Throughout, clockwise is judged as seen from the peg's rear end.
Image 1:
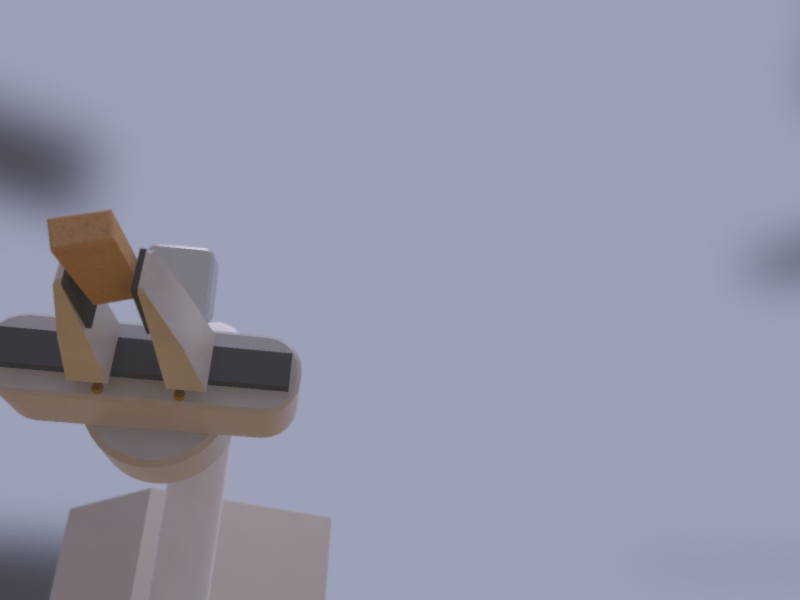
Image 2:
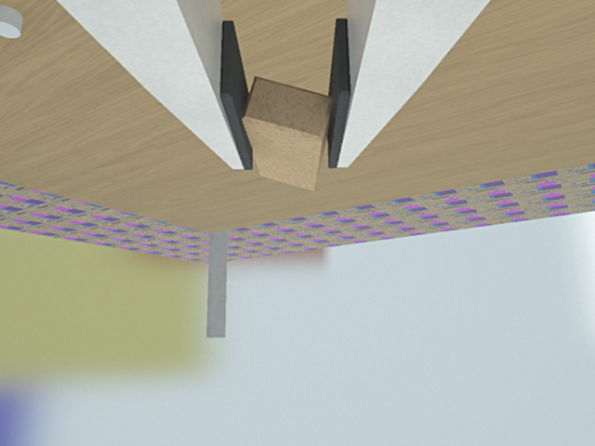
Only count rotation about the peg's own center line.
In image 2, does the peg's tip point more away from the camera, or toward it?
away

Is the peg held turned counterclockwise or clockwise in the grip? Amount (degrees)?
clockwise, 17°
